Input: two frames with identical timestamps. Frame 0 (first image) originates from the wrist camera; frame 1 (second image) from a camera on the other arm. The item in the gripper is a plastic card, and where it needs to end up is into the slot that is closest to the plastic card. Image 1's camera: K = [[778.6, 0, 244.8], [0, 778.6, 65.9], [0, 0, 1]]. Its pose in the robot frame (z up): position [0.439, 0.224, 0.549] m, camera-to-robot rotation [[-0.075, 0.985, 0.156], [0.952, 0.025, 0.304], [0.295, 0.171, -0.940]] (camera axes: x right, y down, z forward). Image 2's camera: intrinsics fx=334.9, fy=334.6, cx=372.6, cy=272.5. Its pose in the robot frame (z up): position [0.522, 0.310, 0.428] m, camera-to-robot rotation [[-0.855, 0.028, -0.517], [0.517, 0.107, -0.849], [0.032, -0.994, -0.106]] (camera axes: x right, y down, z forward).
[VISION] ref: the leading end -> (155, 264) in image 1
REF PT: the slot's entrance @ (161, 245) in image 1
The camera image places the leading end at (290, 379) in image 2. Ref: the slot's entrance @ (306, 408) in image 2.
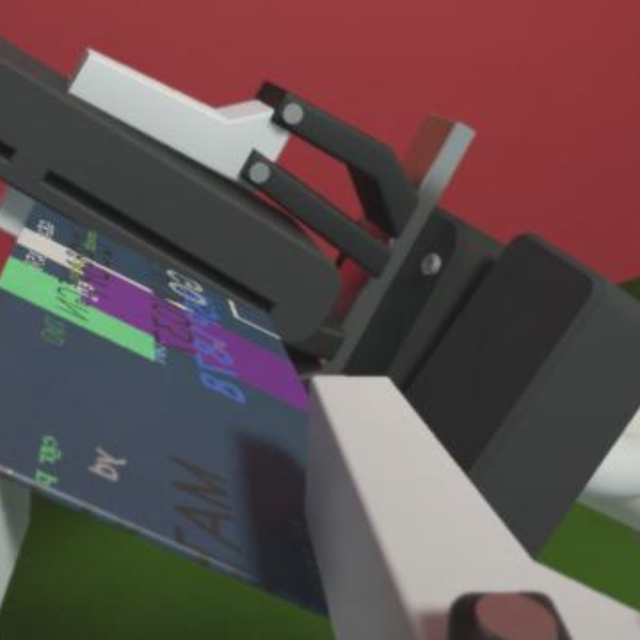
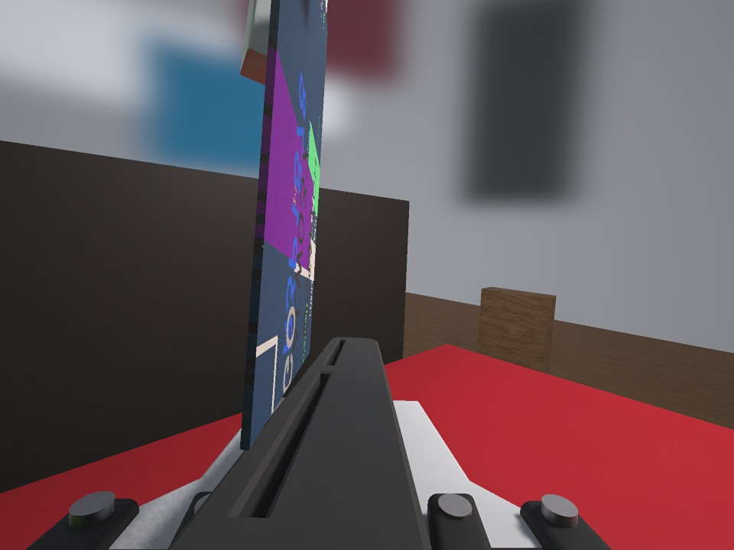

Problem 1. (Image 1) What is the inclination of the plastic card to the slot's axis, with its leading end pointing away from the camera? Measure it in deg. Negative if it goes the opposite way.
0
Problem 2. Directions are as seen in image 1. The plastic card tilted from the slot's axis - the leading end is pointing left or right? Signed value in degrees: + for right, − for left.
1
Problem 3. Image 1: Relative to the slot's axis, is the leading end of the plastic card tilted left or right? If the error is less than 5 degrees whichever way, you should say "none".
none
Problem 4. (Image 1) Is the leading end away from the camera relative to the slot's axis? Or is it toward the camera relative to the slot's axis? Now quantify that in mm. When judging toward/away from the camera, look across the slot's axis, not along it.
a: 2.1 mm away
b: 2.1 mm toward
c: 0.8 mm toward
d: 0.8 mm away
a
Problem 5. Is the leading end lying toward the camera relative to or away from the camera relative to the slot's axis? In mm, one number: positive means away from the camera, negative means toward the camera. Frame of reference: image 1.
2.1
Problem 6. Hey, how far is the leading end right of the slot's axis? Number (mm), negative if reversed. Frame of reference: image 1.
-2.0
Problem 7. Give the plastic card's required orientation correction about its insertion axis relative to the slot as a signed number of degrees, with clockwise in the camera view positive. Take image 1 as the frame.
4°
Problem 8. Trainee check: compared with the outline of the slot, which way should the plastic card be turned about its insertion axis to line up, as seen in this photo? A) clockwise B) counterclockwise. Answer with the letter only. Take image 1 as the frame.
A
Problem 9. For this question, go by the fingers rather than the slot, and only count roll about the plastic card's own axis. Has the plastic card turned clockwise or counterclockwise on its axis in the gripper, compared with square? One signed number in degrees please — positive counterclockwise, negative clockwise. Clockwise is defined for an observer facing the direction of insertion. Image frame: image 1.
-27
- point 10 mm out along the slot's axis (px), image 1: (165, 260)
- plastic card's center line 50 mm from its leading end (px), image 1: (171, 379)
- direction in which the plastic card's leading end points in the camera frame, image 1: [-0.16, -0.06, 0.99]
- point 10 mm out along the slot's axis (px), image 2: (309, 349)
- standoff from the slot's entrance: 4.7 mm
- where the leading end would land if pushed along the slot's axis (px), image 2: (288, 407)
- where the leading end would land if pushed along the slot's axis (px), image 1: (154, 257)
